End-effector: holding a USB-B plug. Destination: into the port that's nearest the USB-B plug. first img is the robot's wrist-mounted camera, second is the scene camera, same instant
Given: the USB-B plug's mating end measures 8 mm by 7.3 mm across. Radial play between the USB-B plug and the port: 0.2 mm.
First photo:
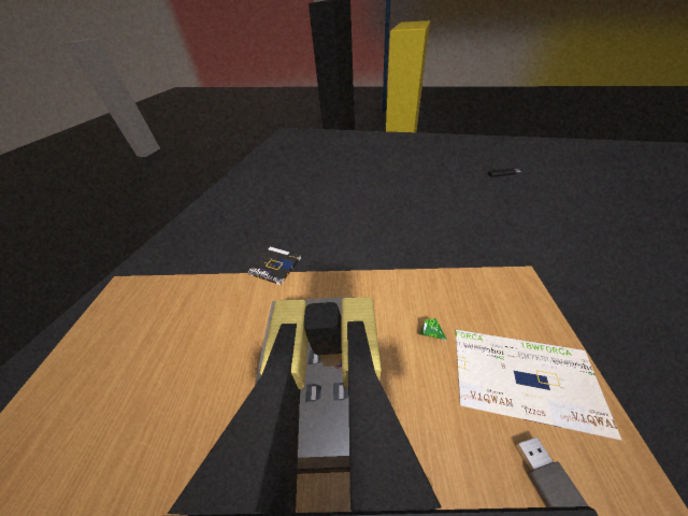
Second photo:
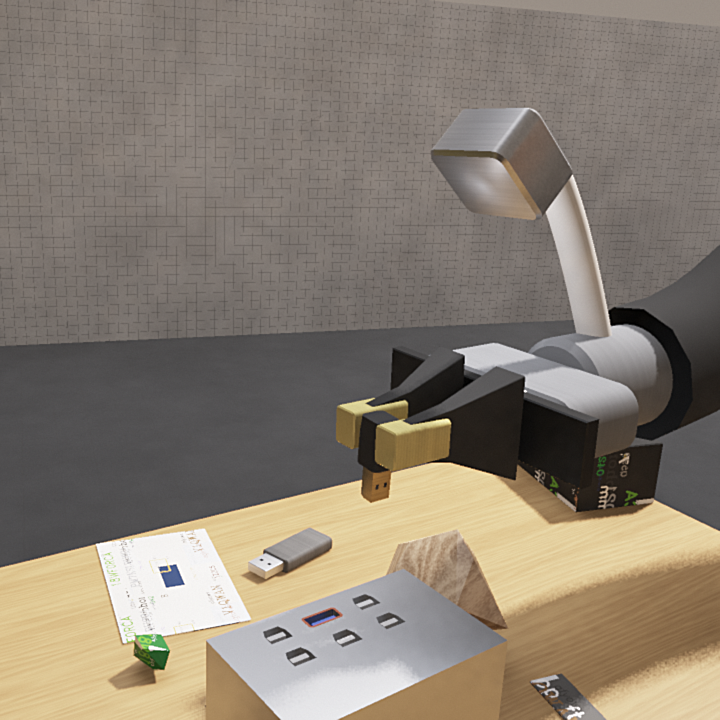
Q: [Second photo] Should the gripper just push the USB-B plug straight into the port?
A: Not yet. Move the USB-B plug 1 mm left. Then push it straight in.
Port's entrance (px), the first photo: x=341, y=391
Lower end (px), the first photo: x=333, y=356
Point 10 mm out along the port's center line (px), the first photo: x=339, y=383
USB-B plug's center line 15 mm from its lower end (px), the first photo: x=327, y=337
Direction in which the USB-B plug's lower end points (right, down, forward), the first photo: [0.10, 0.70, 0.71]
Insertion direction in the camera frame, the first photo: [0.06, 0.70, 0.71]
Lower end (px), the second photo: x=373, y=496
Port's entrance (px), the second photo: x=364, y=601
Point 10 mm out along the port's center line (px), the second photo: x=366, y=576
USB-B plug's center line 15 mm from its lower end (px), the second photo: x=377, y=457
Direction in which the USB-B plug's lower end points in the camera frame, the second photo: [-0.08, 0.94, 0.32]
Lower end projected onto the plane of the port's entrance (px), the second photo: x=366, y=600
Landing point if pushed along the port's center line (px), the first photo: x=340, y=392
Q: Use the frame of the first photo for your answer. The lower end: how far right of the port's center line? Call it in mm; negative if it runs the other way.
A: 0
